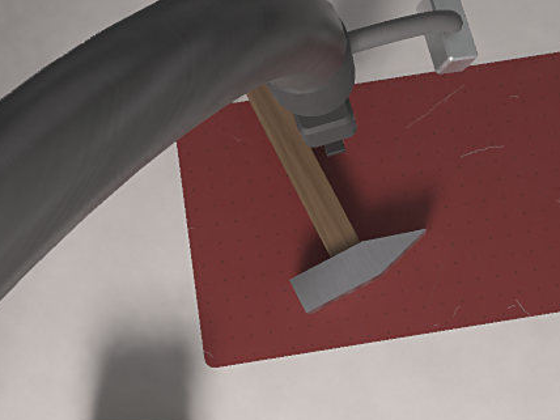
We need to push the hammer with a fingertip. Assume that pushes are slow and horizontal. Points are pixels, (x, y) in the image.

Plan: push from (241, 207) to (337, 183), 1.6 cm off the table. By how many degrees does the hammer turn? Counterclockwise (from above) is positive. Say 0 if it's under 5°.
-27

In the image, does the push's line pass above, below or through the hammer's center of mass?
Above it

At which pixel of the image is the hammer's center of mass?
(346, 260)
